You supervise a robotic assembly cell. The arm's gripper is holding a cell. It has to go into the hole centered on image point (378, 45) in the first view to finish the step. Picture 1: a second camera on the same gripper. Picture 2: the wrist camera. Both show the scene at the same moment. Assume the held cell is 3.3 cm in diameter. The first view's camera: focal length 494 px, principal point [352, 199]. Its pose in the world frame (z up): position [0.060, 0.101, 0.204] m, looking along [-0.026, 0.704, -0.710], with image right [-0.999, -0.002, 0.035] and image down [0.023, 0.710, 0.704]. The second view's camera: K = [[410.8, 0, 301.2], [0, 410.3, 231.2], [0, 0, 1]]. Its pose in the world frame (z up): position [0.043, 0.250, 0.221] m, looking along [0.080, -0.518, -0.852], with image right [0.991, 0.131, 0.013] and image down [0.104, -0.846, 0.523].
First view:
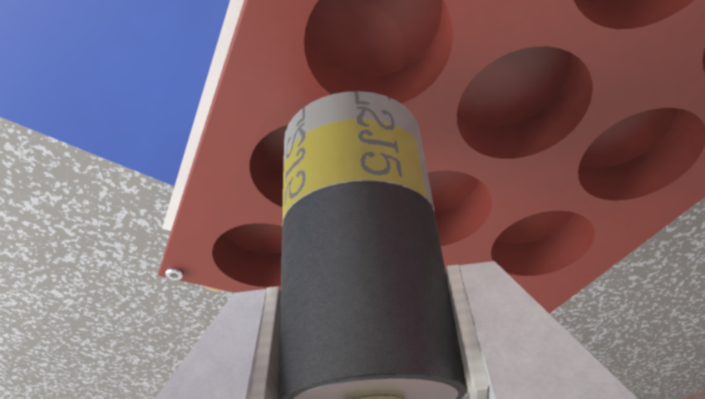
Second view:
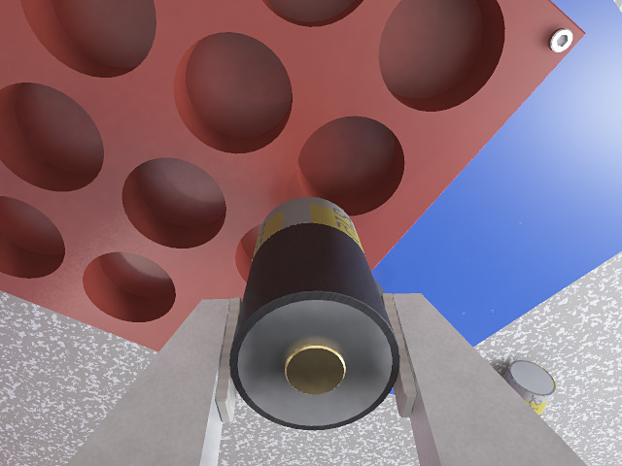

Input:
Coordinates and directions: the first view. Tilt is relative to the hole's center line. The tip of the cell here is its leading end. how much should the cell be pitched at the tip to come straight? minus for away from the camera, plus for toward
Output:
-10°

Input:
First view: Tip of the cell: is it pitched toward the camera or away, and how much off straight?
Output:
Toward, 10°

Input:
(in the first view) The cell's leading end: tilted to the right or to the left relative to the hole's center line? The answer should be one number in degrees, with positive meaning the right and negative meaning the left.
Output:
0

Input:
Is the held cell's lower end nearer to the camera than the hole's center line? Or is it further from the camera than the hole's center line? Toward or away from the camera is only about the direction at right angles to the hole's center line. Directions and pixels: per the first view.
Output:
further

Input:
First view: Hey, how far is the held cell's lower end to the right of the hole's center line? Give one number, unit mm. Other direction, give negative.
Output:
-8.6

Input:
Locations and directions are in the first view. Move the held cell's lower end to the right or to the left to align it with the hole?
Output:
right
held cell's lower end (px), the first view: [352, 140]
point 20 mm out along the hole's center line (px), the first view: [385, 91]
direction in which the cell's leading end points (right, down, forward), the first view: [-0.06, -0.82, 0.57]
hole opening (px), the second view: [282, 260]
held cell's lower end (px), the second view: [307, 244]
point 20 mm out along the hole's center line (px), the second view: [280, 294]
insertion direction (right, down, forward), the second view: [-0.01, -0.52, 0.85]
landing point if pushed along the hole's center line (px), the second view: [306, 222]
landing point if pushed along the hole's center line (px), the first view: [350, 107]

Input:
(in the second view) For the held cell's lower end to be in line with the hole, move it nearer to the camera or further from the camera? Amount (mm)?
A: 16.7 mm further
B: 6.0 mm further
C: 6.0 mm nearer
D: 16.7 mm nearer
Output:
A

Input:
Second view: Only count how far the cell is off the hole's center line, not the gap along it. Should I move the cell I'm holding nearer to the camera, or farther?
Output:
I should move it farther.
